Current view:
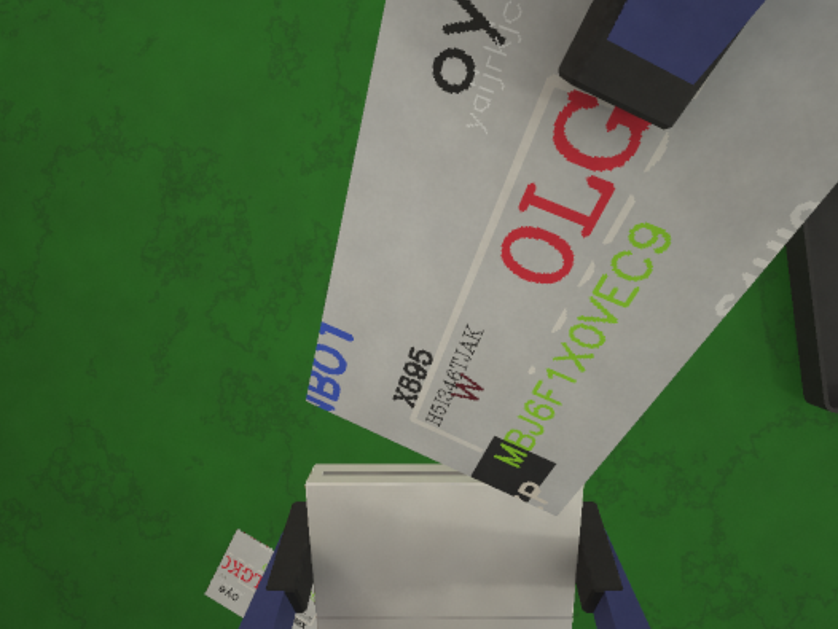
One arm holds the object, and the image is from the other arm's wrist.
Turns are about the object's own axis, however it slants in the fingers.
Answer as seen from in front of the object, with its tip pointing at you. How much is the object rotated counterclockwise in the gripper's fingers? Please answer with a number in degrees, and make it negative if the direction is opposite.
16.5
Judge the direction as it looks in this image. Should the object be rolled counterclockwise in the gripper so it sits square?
yes
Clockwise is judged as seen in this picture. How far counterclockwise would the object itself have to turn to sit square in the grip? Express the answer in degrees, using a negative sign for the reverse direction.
16.5
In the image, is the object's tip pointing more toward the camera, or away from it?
away
